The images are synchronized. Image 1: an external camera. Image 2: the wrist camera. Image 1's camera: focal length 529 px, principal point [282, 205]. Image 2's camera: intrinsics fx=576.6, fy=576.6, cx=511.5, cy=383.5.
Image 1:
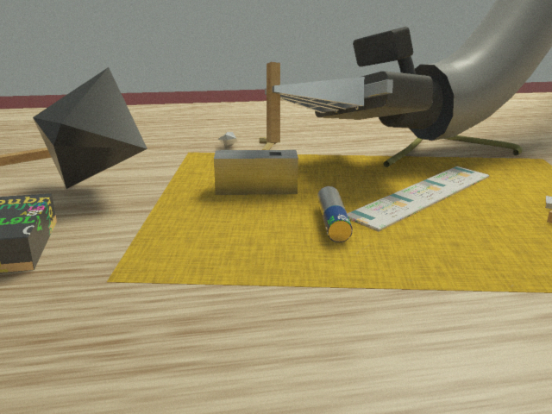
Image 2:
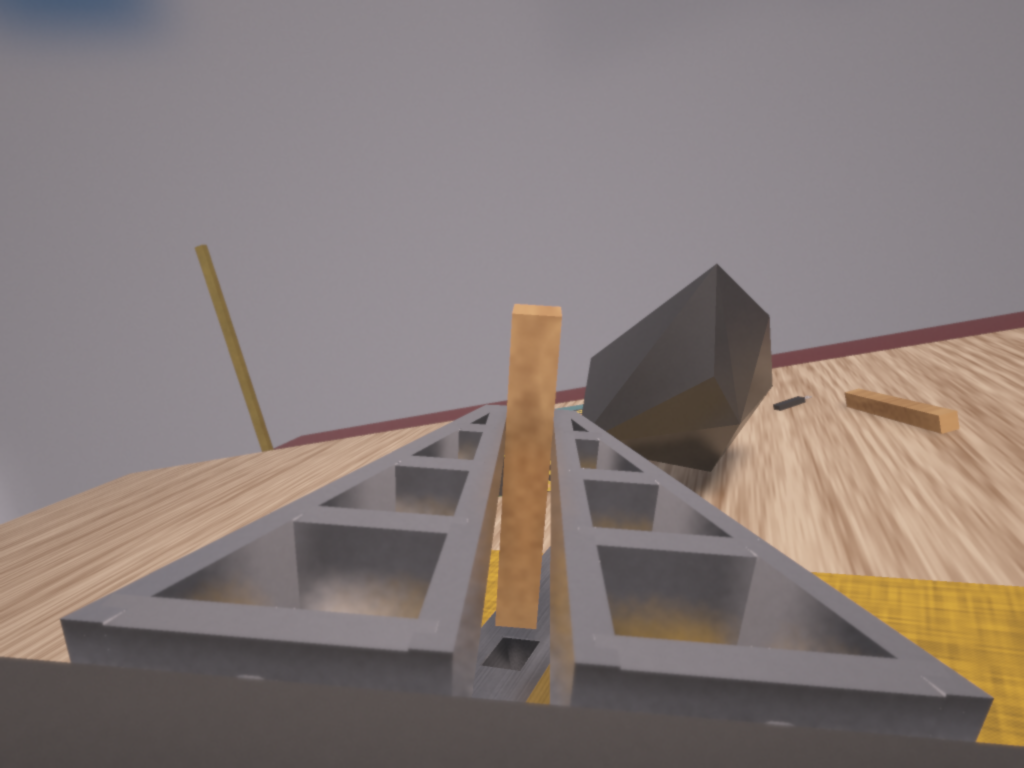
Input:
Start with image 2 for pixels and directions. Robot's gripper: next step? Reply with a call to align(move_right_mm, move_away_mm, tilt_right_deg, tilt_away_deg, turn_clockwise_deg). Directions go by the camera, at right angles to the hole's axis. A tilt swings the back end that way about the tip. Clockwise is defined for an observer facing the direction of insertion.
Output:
align(-3.6, 0.6, -15, 13, 25)
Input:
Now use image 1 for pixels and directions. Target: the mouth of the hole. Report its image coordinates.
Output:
[275, 153]
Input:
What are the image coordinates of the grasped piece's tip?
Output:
[273, 142]
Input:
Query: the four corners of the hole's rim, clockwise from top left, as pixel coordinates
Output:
[269, 151], [280, 151], [281, 155], [269, 155]
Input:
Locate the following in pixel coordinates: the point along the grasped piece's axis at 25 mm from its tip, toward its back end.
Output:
[273, 113]
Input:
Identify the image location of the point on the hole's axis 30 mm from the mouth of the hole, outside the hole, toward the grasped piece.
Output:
[275, 120]
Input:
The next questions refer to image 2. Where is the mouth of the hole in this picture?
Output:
[510, 652]
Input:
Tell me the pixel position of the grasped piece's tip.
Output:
[516, 613]
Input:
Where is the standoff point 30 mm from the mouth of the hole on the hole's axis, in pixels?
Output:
[477, 529]
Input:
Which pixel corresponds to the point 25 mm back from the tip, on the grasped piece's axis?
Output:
[523, 515]
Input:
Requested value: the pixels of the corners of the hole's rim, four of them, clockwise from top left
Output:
[502, 636], [539, 640], [519, 670], [480, 664]
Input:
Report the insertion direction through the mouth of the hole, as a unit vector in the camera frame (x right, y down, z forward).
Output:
[0.24, 0.96, 0.15]
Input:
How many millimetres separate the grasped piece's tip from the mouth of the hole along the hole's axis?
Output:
9.0 mm
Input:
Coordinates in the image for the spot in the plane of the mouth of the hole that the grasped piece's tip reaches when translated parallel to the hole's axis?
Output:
[526, 648]
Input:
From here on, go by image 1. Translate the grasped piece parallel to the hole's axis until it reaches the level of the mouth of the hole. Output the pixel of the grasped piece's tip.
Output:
[273, 152]
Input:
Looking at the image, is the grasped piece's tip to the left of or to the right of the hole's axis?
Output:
left
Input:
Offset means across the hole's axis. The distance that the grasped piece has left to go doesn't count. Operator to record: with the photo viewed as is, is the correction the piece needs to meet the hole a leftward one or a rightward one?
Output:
Rightward
